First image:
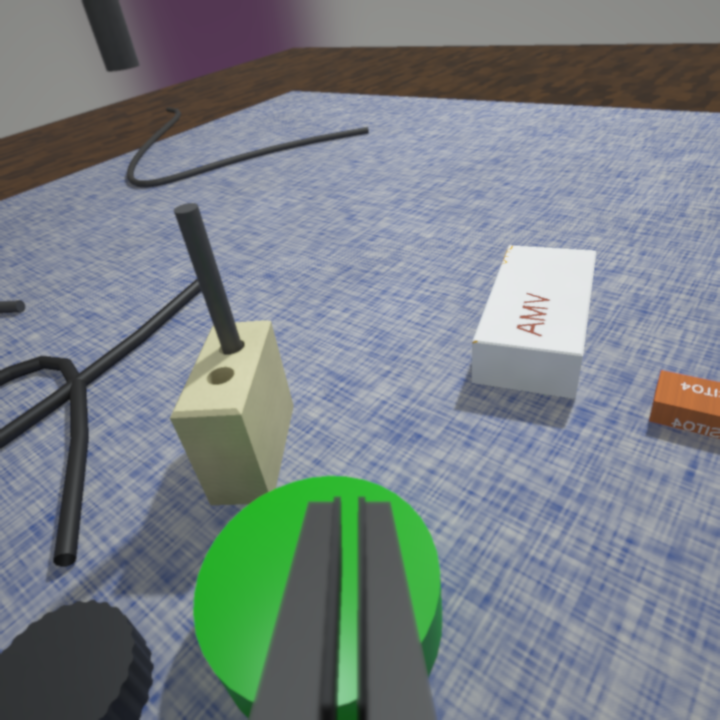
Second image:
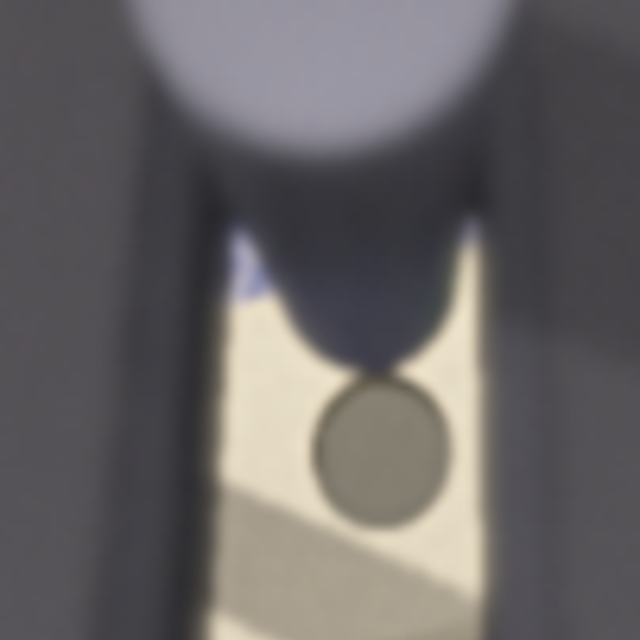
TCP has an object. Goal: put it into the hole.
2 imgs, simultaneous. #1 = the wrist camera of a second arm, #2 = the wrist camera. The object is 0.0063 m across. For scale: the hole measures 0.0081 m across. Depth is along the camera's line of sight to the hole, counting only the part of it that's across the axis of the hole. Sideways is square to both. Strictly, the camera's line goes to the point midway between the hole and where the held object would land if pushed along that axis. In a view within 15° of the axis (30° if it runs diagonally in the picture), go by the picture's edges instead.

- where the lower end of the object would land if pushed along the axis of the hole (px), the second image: [385, 383]
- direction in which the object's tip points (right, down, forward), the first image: [0.11, 0.78, 0.61]
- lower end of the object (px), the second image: [368, 274]
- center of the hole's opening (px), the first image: [220, 375]
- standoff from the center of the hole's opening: 78.3 mm
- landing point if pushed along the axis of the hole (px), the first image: [231, 377]
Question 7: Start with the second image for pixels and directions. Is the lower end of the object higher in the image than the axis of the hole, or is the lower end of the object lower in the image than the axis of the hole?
higher
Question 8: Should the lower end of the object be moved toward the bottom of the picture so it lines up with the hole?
yes
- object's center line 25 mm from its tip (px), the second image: [356, 191]
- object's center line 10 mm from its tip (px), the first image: [102, 6]
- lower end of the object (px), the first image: [123, 67]
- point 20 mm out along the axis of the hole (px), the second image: [378, 439]
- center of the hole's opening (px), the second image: [382, 450]
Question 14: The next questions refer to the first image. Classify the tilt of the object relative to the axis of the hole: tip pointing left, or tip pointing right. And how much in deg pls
0.4 degrees left
